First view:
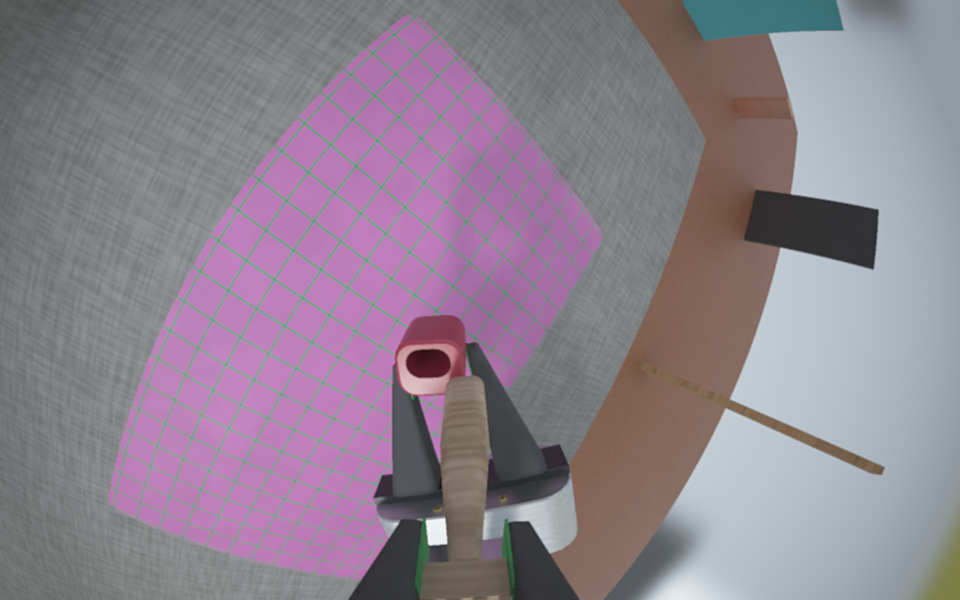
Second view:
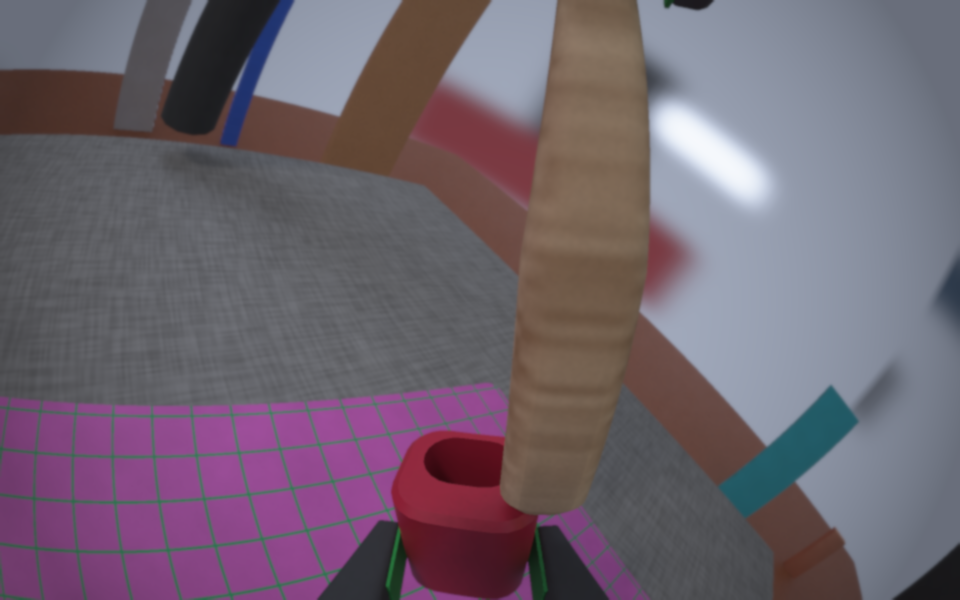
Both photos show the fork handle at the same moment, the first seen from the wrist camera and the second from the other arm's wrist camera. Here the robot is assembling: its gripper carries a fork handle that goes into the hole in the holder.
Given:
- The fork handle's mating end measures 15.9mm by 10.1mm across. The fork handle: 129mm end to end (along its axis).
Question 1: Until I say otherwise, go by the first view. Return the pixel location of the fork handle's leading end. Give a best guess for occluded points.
(465, 382)

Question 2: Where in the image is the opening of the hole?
(428, 363)

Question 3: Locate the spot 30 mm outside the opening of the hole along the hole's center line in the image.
(418, 399)

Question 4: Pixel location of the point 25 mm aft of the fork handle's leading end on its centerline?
(464, 413)

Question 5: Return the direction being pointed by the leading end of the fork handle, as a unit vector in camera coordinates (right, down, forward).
[-0.03, -0.25, 0.97]

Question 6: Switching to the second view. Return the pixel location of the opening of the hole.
(470, 461)

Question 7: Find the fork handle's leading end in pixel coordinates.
(541, 502)

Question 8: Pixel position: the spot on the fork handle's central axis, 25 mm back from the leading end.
(563, 399)

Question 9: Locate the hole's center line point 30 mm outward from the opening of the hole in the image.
(470, 334)

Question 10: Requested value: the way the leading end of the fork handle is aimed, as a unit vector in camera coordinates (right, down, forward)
[-0.03, 0.93, 0.37]

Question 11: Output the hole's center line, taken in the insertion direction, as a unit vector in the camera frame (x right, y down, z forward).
[-0.02, 0.93, 0.37]

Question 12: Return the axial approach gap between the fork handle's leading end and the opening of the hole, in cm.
0.05

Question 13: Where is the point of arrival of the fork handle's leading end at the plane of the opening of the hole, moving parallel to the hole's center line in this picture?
(540, 503)

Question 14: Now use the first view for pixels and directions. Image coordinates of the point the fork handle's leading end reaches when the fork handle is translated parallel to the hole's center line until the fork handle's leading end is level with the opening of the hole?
(465, 382)

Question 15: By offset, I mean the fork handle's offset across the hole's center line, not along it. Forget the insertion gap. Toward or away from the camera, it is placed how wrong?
Too far away from the camera

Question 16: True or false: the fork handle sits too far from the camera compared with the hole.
True

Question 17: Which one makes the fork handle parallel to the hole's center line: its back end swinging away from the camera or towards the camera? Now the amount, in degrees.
0.1 deg away

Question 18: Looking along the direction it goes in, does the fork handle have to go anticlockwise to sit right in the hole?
No

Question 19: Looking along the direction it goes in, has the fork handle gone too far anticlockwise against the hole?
Yes

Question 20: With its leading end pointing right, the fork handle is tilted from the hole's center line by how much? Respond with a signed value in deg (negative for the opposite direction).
-0.8

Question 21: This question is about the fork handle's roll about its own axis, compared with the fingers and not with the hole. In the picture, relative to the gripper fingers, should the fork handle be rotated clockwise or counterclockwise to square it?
It should be rotated clockwise.

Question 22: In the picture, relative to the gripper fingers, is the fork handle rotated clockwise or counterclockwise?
It's rotated counterclockwise.

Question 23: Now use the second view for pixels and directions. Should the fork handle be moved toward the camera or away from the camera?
away from the camera
